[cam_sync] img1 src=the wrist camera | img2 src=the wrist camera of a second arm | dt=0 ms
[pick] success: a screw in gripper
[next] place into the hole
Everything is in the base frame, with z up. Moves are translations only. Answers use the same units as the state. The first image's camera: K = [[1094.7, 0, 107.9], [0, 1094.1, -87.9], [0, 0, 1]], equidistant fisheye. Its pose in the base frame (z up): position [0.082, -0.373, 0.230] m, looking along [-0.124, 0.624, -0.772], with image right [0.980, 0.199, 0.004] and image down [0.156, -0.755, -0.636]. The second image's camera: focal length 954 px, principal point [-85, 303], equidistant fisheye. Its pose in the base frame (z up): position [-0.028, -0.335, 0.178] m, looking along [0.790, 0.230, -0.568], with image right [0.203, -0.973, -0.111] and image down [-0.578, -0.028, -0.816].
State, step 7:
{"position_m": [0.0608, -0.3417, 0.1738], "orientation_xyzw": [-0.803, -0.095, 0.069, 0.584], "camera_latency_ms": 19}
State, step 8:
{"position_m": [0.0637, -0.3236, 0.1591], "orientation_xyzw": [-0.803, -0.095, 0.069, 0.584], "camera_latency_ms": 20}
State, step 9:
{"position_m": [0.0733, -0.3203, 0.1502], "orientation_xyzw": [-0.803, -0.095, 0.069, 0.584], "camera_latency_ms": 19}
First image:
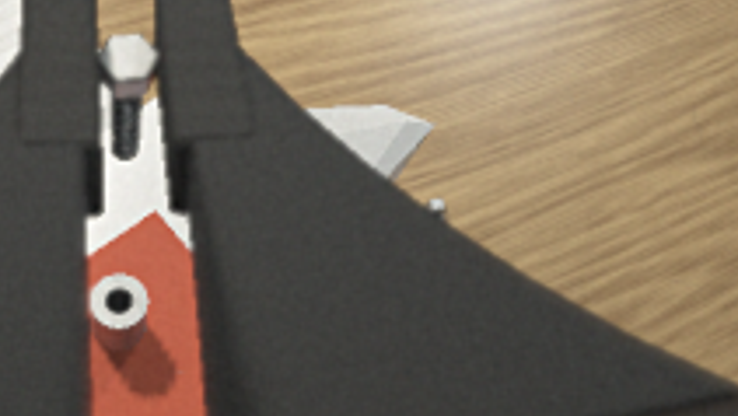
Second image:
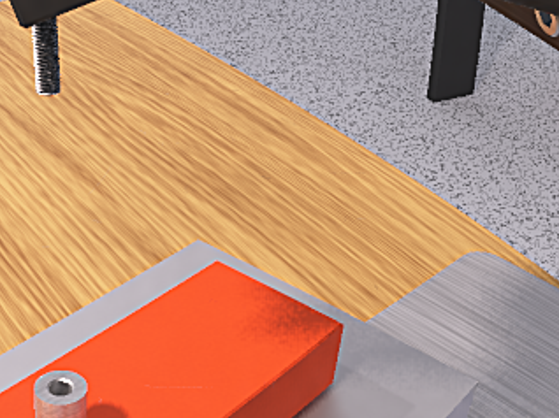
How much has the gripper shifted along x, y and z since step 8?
[0.0096, 0.0033, -0.0089]
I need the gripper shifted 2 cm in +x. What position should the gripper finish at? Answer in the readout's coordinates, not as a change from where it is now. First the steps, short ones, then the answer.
Now at [0.0733, -0.3203, 0.1502]
Move by [0.0200, 0.0000, 0.0000]
x: 0.0733 + 0.0200 = 0.0933
y: -0.3203 + 0.0000 = -0.3203
z: 0.1502 + 0.0000 = 0.1502
So: [0.0933, -0.3203, 0.1502]
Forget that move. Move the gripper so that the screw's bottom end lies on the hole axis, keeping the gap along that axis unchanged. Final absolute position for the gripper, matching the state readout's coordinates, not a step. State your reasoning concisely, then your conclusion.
Now at [0.0733, -0.3203, 0.1502]
Move by [0.0000, -0.0001, 0.0000]
x: 0.0733 + 0.0000 = 0.0733
y: -0.3203 - 0.0001 = -0.3204
z: 0.1502 + 0.0000 = 0.1502
So: [0.0733, -0.3204, 0.1502]
